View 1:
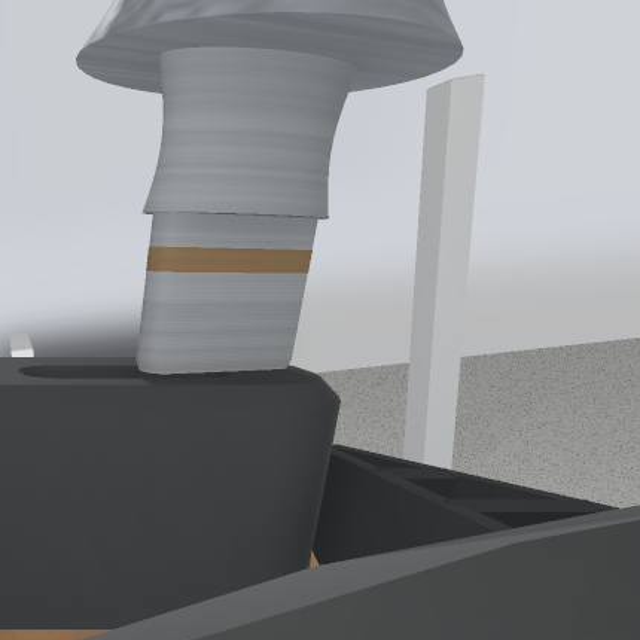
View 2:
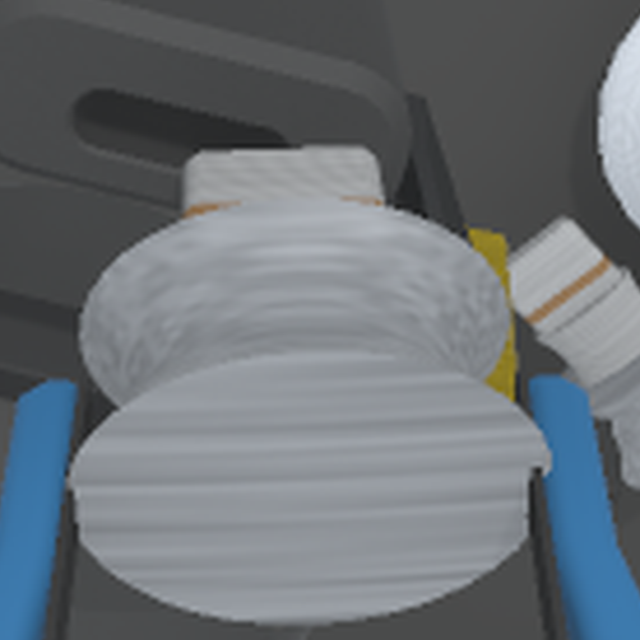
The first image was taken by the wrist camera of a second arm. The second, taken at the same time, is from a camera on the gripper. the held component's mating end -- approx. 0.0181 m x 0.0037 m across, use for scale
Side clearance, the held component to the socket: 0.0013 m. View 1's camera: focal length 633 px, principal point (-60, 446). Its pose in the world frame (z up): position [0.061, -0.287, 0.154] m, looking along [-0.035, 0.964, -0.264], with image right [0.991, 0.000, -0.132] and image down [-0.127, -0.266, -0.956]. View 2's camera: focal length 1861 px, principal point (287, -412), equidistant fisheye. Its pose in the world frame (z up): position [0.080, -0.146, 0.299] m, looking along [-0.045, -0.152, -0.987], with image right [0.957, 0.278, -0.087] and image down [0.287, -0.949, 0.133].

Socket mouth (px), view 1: (122, 371)
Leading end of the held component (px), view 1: (214, 368)
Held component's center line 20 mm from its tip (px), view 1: (246, 157)
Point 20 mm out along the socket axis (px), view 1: (140, 160)
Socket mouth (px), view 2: (180, 141)
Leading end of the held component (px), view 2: (280, 165)
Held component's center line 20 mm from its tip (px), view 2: (291, 282)
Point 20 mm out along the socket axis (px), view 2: (175, 254)
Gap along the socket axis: 0.3 mm
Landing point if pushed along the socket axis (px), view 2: (280, 163)
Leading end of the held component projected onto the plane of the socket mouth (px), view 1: (213, 371)
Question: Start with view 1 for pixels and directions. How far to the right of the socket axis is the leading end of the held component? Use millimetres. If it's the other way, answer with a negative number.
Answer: 8.9
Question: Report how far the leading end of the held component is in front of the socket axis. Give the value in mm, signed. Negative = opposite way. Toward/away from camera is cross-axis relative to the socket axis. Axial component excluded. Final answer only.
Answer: -3.5
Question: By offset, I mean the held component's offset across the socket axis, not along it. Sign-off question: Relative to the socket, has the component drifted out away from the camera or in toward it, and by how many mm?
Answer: Out away from the camera, 3.5 mm
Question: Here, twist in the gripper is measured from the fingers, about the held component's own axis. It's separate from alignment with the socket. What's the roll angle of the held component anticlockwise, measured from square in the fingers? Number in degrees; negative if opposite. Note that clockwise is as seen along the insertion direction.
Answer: 0
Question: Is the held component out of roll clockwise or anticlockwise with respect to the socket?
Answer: Anticlockwise
